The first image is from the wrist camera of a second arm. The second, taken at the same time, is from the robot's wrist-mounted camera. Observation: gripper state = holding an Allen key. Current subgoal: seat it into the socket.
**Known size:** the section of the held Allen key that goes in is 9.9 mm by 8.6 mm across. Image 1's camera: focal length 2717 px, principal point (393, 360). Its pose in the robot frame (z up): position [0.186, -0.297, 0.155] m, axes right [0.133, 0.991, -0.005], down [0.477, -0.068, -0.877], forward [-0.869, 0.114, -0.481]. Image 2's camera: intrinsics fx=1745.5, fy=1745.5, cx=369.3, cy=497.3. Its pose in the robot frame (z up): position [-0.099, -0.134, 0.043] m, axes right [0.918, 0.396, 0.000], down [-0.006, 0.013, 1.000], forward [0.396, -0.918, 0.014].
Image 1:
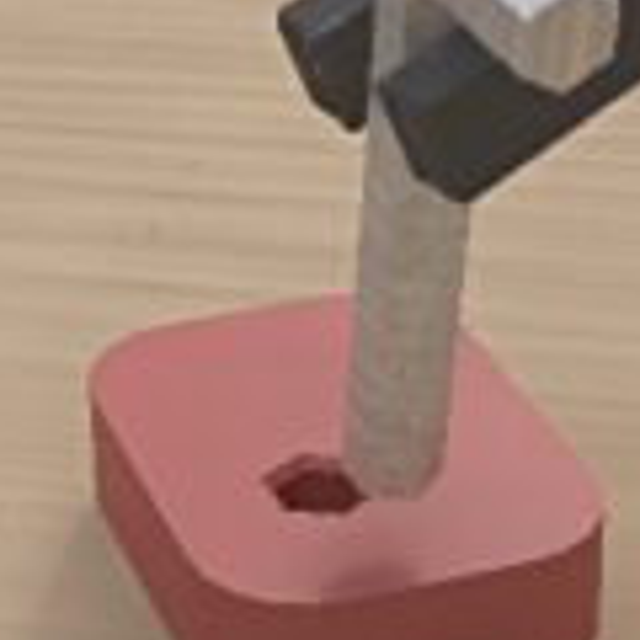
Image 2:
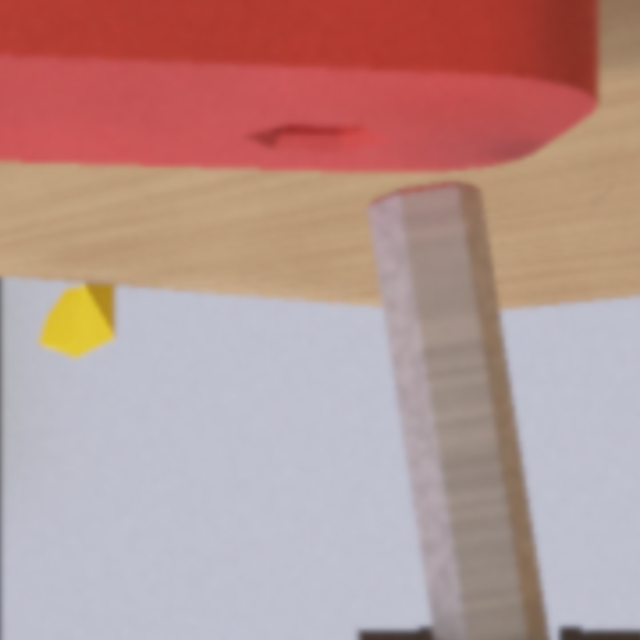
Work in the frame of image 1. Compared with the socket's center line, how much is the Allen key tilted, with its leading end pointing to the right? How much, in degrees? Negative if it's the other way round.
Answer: -4

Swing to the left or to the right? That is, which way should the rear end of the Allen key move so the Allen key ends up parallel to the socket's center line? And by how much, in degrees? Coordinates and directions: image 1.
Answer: 4° left

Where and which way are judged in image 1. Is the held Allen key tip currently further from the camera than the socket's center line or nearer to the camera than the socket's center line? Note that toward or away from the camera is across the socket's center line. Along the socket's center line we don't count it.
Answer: nearer

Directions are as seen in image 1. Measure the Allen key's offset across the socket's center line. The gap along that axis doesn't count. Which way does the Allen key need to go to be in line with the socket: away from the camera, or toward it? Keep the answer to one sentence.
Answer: It needs to go away from the camera.

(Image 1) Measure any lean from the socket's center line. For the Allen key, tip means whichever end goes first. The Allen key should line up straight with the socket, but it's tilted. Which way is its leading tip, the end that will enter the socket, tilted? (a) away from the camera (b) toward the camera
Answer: a

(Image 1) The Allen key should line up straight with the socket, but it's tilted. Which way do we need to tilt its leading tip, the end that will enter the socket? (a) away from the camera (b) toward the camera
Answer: b
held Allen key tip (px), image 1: (391, 473)
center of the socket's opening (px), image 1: (321, 484)
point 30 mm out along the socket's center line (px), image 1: (316, 211)
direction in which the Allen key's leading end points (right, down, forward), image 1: [-0.07, 0.80, 0.59]
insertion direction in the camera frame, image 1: [0.00, 0.88, 0.48]
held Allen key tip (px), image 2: (423, 191)
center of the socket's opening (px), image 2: (317, 138)
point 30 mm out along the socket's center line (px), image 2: (317, 485)
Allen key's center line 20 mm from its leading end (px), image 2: (459, 424)
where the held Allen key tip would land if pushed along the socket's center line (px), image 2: (423, 132)
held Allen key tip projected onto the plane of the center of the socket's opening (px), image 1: (392, 518)
